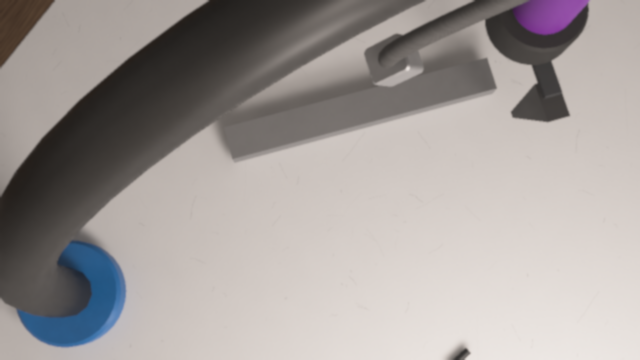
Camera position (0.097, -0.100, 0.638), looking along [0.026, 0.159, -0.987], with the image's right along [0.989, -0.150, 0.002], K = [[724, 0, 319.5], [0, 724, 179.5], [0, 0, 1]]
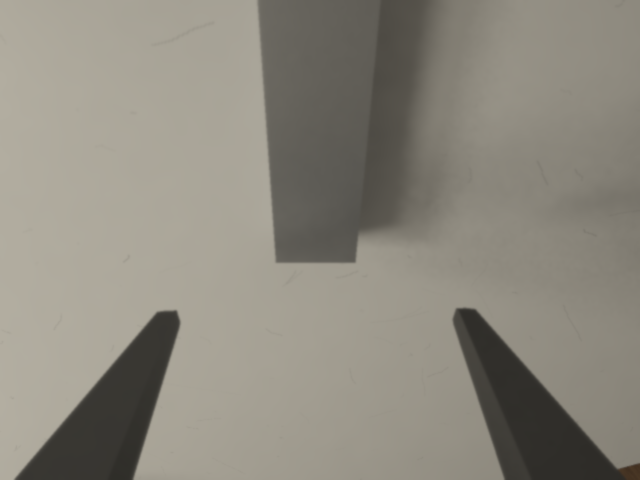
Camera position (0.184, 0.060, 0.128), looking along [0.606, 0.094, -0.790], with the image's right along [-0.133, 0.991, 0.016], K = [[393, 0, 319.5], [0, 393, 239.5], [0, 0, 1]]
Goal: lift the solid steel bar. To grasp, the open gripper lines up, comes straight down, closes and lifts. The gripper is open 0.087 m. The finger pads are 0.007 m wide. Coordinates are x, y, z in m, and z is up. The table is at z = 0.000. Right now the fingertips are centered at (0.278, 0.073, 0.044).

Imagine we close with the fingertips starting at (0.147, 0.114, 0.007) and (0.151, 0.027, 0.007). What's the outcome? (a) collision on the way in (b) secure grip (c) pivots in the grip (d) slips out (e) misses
b
